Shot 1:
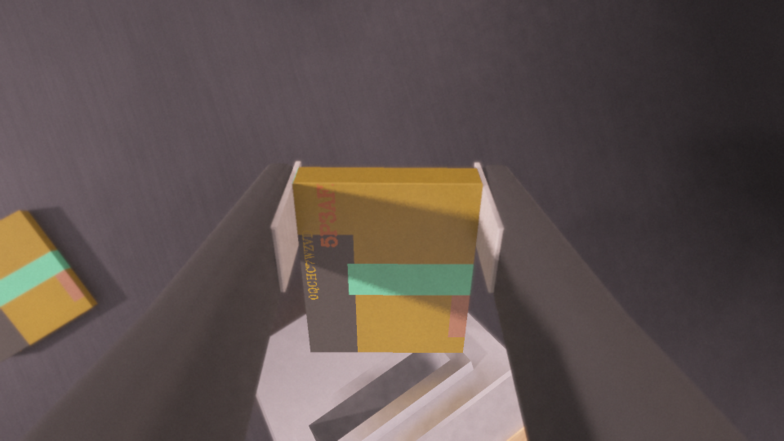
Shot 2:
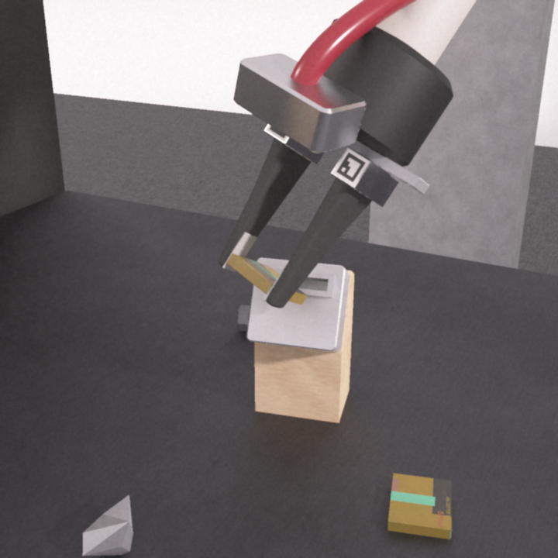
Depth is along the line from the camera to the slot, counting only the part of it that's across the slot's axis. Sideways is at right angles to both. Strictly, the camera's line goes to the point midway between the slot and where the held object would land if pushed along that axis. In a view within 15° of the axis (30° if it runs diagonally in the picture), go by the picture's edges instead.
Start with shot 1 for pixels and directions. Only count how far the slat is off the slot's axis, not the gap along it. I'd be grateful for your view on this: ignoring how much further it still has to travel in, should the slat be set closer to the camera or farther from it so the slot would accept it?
closer
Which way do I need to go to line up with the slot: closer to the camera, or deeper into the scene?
Closer to the camera.
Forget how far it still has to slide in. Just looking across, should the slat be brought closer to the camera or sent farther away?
closer
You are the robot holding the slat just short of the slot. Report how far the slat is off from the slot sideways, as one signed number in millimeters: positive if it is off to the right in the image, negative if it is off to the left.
+6.5 mm
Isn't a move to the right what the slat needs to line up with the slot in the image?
No
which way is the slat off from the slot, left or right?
right
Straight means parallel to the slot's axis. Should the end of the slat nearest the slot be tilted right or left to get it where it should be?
right
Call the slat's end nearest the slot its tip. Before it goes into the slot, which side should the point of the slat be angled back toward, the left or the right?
It should be angled back toward the right.
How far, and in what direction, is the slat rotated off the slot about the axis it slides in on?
29 degrees clockwise
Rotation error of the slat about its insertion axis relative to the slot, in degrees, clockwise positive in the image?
+29
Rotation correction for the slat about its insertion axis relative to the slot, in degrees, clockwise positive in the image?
-29
